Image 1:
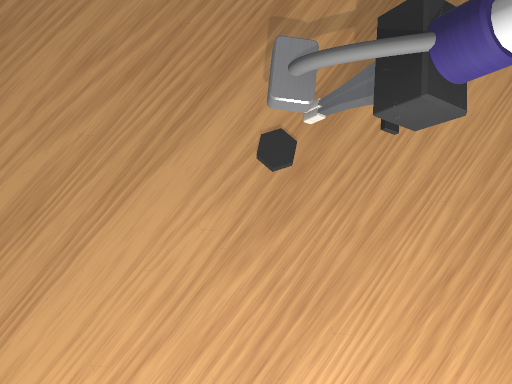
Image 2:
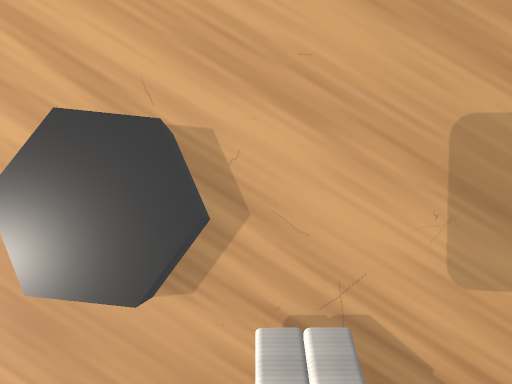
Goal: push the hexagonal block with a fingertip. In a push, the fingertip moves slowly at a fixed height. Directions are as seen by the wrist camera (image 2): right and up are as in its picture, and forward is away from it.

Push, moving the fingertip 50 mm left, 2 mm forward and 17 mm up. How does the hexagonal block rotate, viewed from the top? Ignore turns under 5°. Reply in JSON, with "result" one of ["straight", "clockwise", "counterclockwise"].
{"result": "clockwise"}
